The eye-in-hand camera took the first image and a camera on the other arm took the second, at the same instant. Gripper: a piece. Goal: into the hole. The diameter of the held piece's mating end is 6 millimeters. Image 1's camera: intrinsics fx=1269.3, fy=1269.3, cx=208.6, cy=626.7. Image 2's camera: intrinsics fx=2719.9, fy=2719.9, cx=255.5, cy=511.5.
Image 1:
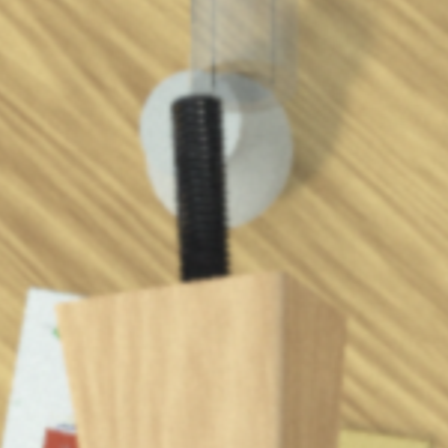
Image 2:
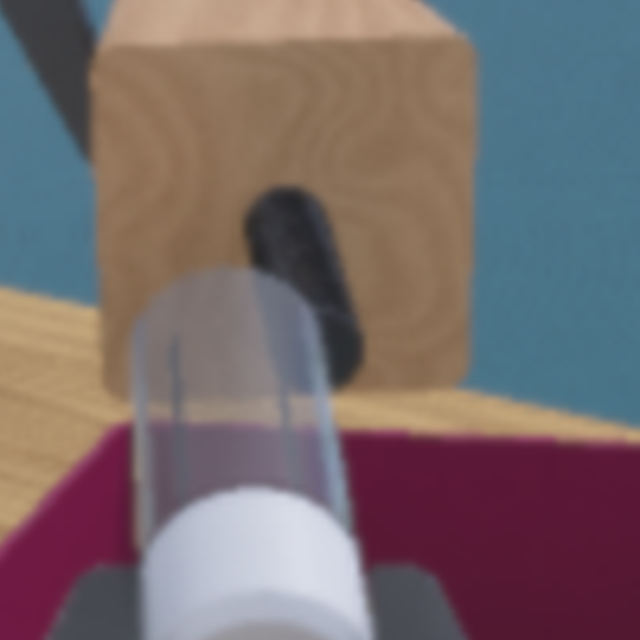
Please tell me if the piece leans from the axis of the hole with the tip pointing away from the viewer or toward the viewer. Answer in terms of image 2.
toward

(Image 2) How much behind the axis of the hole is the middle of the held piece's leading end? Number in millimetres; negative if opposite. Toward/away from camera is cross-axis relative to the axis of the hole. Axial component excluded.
1
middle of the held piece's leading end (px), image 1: [196, 103]
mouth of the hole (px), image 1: [243, 87]
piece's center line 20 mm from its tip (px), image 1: [206, 287]
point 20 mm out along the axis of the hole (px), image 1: [243, 269]
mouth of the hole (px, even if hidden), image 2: [225, 351]
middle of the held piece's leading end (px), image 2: [318, 353]
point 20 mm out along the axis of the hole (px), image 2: [209, 203]
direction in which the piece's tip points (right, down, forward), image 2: [0.08, 0.44, -0.89]
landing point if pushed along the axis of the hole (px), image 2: [319, 357]
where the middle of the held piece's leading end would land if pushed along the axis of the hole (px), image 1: [196, 99]
